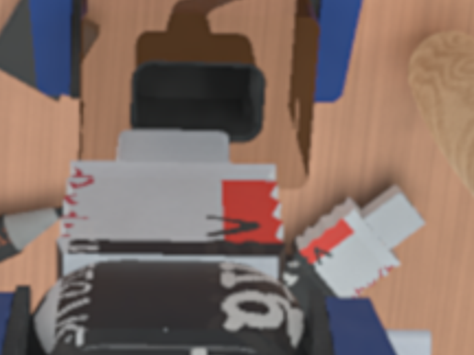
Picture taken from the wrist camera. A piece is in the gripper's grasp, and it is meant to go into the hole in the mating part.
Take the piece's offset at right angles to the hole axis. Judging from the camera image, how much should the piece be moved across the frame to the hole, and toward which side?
3.1 mm toward the right

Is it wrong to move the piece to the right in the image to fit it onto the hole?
No

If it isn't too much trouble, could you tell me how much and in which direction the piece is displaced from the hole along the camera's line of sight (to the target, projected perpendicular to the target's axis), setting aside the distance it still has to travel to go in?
4.9 mm away from the camera

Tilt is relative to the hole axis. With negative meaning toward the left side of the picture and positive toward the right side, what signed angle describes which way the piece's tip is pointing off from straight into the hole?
+2.3°

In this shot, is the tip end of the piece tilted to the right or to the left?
It's tilted to the right.
